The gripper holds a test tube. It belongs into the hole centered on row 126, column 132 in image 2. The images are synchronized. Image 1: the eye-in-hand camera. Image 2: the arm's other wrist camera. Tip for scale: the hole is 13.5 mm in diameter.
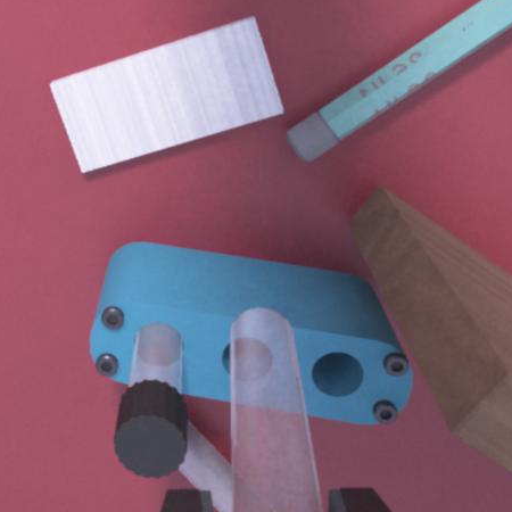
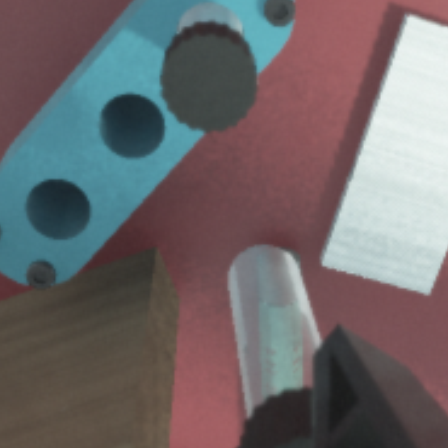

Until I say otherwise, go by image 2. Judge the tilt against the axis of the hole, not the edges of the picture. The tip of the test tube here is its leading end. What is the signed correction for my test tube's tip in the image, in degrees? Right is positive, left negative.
2°
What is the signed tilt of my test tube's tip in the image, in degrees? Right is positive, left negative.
-2°
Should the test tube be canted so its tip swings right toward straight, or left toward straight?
Right
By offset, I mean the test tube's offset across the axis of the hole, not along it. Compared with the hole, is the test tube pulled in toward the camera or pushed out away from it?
Pushed out
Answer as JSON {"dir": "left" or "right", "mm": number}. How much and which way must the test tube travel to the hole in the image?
{"dir": "left", "mm": 26.7}
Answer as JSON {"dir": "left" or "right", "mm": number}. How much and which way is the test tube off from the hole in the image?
{"dir": "right", "mm": 26.7}
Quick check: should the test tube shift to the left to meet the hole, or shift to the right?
It should shift to the left.
